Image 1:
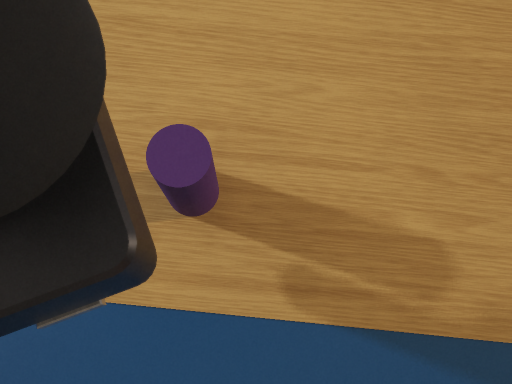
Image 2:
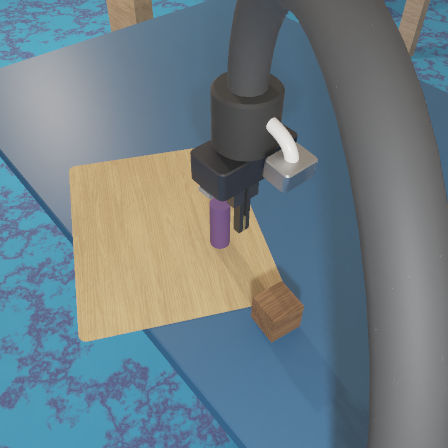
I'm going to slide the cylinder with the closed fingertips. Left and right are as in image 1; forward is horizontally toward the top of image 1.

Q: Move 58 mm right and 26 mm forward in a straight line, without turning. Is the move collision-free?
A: No.
